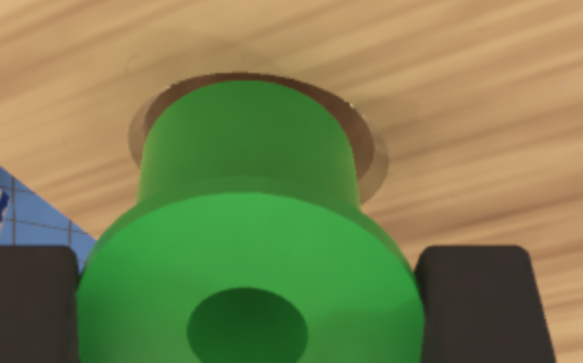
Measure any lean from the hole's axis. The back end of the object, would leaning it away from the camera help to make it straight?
Yes
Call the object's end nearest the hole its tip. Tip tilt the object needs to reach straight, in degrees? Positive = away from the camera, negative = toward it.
-17.2°
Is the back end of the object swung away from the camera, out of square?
No
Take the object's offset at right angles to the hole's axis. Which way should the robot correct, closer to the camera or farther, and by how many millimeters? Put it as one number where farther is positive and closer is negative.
+3 mm
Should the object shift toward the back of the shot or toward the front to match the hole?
Toward the back
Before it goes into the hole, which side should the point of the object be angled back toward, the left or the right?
It should be angled back toward the right.
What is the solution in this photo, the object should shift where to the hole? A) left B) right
B
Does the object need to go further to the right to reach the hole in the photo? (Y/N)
Y
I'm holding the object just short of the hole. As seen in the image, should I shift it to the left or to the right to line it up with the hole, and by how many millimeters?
To the right, 1 mm
